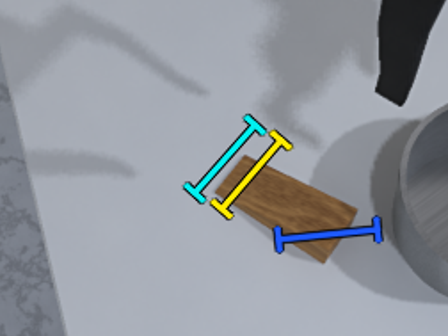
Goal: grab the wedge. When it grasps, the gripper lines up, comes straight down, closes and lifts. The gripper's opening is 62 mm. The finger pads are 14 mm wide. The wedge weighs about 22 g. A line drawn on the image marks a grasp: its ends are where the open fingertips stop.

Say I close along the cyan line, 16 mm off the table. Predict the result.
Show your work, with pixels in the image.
Open fingertips: (194, 193) and (255, 124)
Way in: clear.
Between the pads: nothing. They close 12 mm short of it.
Answer: The fingers miss it, and close on air.
